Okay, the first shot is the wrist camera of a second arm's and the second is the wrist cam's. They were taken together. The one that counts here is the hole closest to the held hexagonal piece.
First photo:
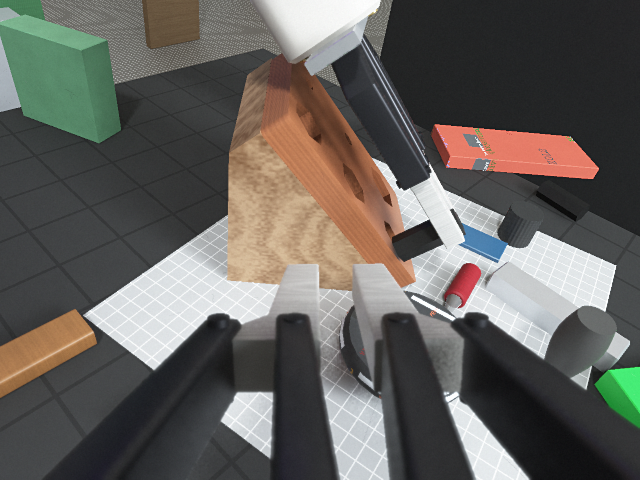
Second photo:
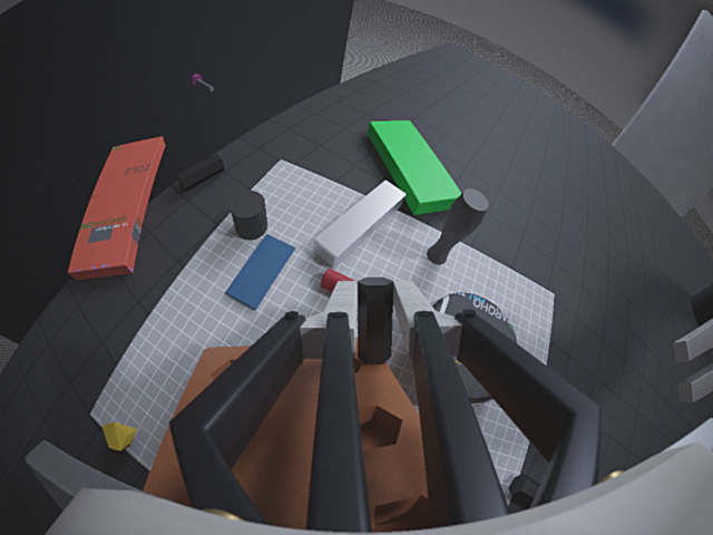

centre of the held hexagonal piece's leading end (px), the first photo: (397, 249)
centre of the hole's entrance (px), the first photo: (390, 233)
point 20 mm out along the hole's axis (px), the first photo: (419, 220)
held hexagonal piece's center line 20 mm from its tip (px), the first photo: (427, 235)
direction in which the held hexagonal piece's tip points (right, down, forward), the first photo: [-0.83, 0.42, 0.38]
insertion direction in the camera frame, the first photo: [-0.83, 0.42, 0.38]
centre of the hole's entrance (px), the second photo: (344, 365)
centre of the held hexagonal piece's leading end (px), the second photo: (374, 356)
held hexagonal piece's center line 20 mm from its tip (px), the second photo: (375, 321)
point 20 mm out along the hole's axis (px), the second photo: (343, 329)
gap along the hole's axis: 2.2 mm
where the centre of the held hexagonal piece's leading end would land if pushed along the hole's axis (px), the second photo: (374, 360)
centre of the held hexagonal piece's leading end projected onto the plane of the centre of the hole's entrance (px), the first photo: (394, 250)
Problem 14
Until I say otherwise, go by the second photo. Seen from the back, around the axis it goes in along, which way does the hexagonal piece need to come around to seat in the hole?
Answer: Counterclockwise
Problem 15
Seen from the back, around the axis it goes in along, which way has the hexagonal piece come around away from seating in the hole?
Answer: Clockwise
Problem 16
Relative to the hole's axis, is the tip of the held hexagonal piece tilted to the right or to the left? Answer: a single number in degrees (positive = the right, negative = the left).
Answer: 0
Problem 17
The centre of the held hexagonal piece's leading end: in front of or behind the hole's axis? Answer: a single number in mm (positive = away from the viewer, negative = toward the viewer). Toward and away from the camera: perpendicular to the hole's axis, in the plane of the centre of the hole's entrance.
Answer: 4.2
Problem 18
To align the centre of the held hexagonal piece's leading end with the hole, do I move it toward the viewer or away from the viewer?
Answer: toward
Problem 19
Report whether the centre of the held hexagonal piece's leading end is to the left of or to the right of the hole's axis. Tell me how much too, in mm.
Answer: 15.5 mm right
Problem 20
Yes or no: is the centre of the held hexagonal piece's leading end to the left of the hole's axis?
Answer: no
